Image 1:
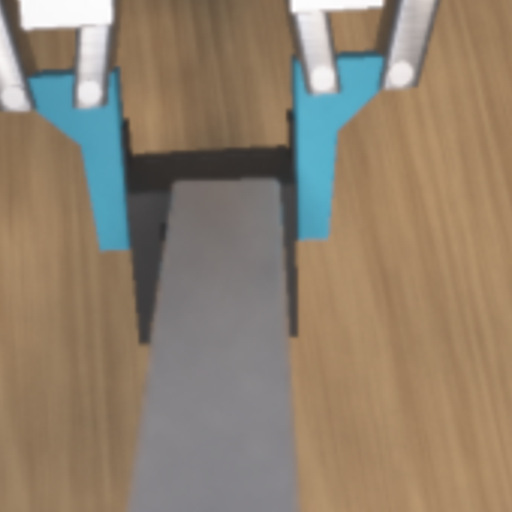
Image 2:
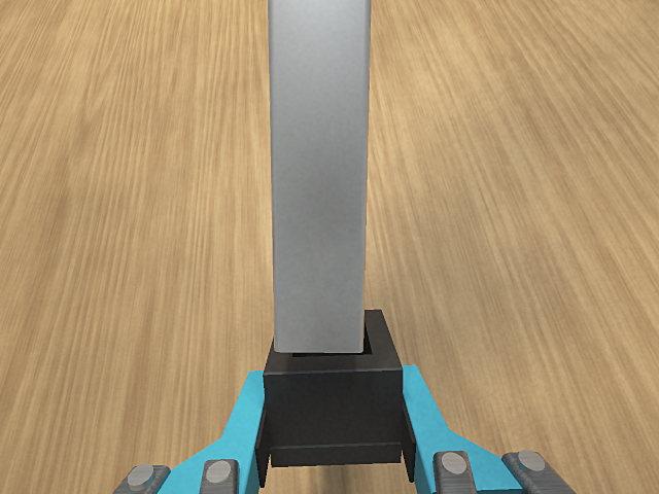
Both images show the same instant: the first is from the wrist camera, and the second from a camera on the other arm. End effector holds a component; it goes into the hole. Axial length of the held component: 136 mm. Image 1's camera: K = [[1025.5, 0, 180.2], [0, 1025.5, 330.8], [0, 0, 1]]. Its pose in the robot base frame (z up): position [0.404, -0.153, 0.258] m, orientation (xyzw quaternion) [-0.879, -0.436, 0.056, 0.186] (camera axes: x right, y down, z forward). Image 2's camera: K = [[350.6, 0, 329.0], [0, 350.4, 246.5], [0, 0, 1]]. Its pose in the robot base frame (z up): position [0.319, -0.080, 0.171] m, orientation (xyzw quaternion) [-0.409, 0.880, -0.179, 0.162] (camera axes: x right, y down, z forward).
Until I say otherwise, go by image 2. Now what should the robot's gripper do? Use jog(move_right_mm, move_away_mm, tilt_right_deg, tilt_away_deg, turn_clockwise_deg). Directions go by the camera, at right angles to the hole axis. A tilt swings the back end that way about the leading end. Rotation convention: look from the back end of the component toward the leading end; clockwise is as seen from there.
jog(3.0, 10.7, -2, -6, -1)
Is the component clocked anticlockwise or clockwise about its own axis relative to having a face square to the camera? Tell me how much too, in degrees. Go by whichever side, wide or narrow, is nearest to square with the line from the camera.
2° clockwise
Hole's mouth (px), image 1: (214,268)
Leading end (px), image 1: (227,228)
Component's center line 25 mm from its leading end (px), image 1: (224,294)
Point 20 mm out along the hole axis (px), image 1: (215,310)
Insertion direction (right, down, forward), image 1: [0.02, -0.44, 0.90]
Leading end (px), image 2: (320,334)
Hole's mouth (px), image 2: (331,335)
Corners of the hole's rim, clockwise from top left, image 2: (298,320), (364,318), (372,354), (292,357)
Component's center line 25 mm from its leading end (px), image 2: (320,234)
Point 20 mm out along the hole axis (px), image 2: (329,268)
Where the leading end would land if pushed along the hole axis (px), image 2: (321,357)
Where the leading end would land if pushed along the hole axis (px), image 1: (226,217)
